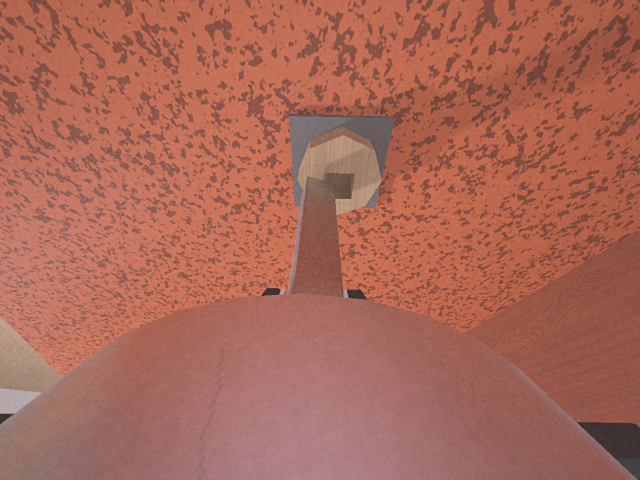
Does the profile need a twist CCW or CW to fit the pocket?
It needs a 15° twist CCW.
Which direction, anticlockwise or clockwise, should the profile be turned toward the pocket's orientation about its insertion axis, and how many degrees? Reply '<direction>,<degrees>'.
anticlockwise,15
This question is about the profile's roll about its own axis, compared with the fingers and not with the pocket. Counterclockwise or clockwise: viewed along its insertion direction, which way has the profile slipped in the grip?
It has slipped clockwise in the grip.
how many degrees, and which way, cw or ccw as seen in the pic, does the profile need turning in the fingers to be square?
15° ccw
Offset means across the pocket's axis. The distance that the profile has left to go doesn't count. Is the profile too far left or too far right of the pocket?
left
